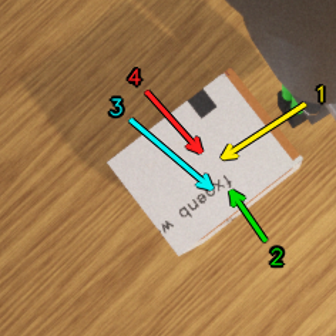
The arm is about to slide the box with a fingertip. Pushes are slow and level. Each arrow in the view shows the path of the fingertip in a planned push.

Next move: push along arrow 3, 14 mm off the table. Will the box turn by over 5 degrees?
Yes
